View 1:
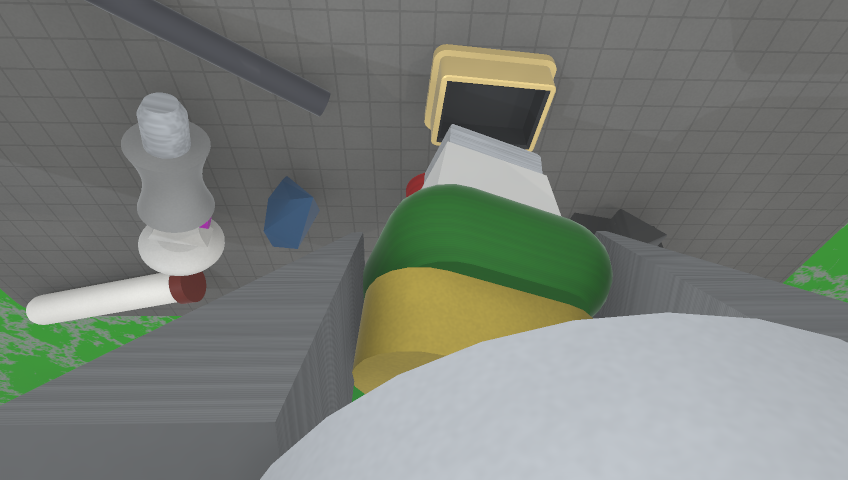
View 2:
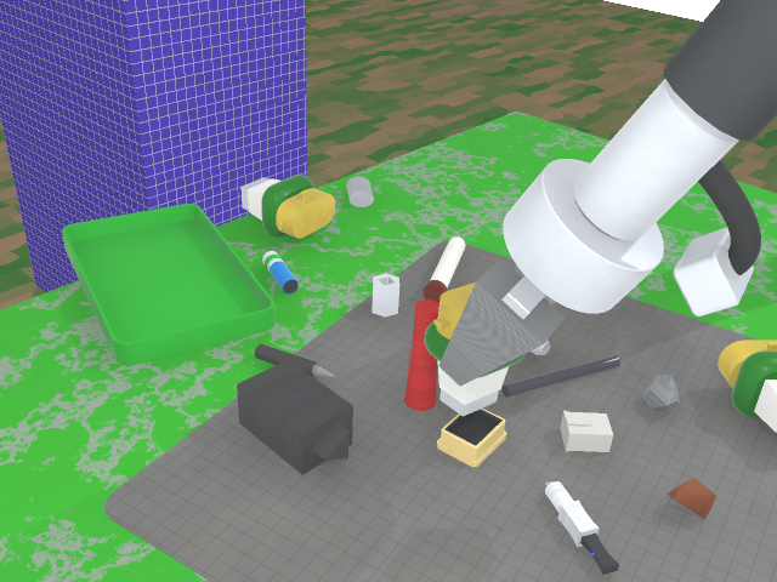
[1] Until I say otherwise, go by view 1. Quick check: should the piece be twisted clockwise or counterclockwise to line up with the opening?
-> counterclockwise

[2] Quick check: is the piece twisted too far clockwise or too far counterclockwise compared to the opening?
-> clockwise

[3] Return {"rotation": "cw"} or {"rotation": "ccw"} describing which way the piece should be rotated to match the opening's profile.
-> {"rotation": "ccw"}

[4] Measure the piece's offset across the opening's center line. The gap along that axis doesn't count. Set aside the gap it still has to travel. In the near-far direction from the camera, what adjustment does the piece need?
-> Move it nearer the camera.

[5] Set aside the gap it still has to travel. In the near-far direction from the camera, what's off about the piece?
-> It's too far from the camera.

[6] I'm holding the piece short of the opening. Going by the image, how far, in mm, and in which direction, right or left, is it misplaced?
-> 5.1 mm, left

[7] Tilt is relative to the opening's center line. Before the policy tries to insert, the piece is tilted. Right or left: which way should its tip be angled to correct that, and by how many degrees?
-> Left, 5 degrees

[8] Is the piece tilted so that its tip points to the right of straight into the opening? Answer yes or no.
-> yes

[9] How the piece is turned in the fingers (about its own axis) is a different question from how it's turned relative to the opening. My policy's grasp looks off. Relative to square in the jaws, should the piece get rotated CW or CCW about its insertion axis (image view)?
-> CCW
